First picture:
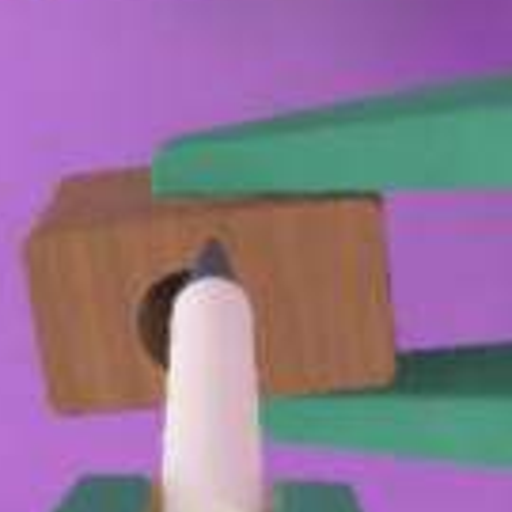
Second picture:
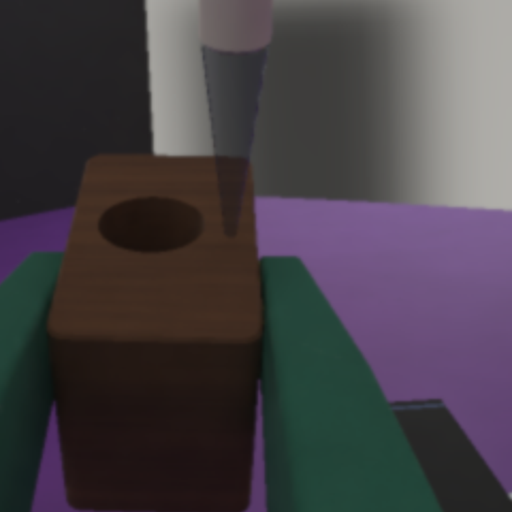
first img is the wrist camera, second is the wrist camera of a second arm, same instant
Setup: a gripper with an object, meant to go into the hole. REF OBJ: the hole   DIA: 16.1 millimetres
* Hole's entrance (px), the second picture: (151, 223)
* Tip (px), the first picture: (212, 242)
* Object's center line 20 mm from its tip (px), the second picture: (233, 112)
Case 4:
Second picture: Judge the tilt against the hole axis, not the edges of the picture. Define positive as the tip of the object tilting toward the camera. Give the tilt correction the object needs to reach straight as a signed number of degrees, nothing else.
4
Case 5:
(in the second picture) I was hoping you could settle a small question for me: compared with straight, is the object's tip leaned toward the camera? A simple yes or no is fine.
No
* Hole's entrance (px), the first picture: (194, 324)
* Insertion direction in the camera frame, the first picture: [0.00, -0.42, 0.91]
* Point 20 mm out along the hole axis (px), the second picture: (149, 100)
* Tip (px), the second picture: (230, 234)
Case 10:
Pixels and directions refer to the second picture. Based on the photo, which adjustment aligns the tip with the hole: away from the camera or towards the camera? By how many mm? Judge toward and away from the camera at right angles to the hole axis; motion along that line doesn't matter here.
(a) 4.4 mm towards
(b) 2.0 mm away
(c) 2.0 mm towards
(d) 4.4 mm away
d
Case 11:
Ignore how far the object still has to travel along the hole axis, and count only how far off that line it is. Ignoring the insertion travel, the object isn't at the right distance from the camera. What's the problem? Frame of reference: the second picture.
It's too close to the camera.
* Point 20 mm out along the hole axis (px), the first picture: (182, 374)
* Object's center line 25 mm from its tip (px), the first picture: (212, 299)
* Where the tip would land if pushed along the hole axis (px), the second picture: (230, 239)
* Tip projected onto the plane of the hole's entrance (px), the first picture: (213, 240)
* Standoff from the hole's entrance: 1.0 mm
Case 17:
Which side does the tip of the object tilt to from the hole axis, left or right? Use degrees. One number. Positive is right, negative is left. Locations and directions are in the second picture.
1
